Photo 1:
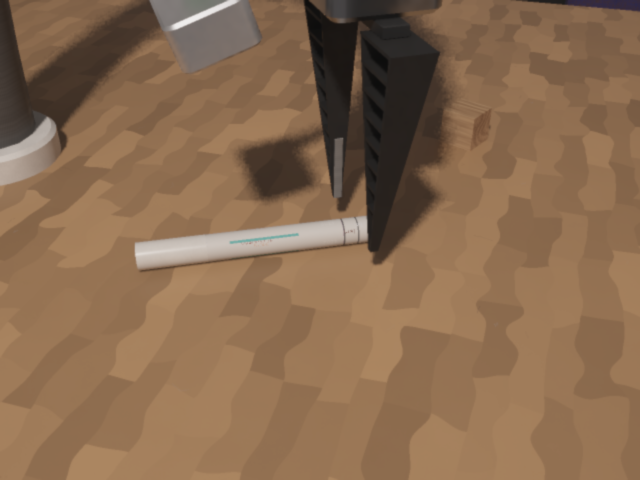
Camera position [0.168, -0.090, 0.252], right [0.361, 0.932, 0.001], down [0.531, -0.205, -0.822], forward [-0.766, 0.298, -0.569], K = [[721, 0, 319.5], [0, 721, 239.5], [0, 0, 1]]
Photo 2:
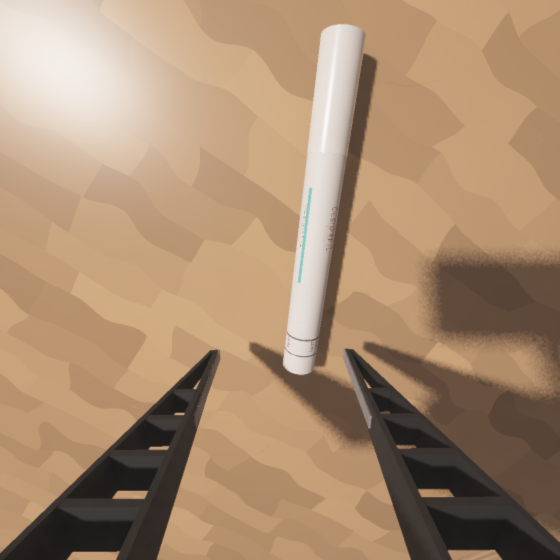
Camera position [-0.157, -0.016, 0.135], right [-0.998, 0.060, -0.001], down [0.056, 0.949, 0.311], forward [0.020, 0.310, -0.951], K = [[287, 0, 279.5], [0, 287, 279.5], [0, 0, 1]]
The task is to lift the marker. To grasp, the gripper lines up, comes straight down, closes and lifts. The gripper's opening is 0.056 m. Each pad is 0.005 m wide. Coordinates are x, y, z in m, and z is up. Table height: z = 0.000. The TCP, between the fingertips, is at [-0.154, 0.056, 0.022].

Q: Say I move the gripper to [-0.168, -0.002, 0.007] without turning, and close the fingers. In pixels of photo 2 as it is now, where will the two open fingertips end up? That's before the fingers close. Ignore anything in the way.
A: [243, 219] and [371, 218]

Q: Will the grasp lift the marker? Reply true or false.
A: true

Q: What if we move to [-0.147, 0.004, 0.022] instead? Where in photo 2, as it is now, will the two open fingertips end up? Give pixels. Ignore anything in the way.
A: [188, 241] and [328, 240]
